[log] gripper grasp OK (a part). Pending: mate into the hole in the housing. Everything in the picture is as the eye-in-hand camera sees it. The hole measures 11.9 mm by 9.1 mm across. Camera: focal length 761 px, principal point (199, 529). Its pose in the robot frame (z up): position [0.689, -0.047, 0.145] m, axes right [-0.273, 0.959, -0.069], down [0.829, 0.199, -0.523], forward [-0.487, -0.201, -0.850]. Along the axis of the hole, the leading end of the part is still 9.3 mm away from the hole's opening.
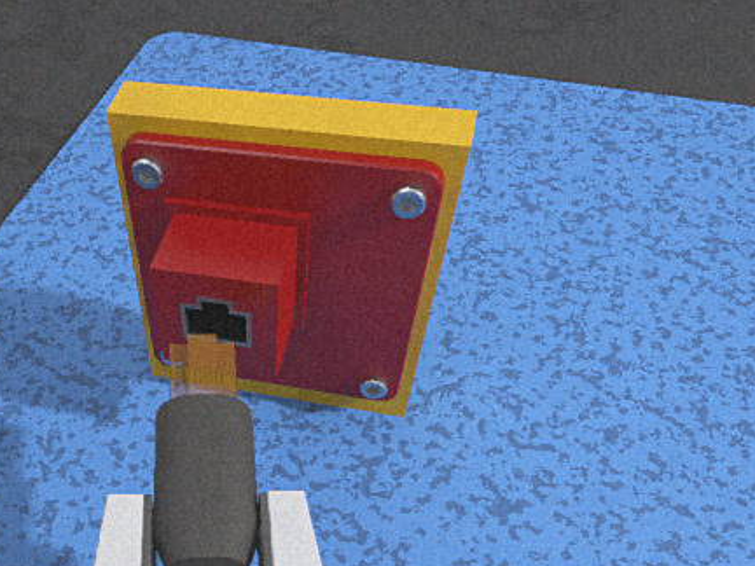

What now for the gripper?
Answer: Tilt the part's tail end 16° left and 5° farther from the camera, pivoting on its tip. Roll it 3° counterclockwise, as seen from its tail end. Shift the part 1.3 mm farther from the camera. Then slide it straight in.

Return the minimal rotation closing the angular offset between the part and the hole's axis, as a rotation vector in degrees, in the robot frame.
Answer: [0, -1, -17]

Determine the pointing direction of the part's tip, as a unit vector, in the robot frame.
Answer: [-0.96, -0.29, 0.01]

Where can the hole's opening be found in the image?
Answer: (216, 325)

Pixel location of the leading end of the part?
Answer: (202, 355)

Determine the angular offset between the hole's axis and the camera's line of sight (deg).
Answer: 46°

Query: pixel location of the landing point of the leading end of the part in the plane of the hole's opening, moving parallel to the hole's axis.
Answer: (215, 320)

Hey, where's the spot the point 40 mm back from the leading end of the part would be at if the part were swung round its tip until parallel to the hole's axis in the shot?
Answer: (133, 536)

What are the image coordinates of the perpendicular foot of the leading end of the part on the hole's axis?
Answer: (202, 360)

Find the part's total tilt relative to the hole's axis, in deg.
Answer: 17°
